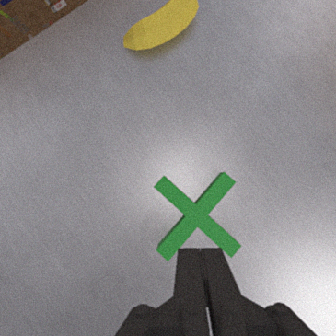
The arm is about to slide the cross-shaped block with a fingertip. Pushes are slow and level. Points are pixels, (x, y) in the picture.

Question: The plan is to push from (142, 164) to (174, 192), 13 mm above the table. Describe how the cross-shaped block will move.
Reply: It slides along with almost no turn.
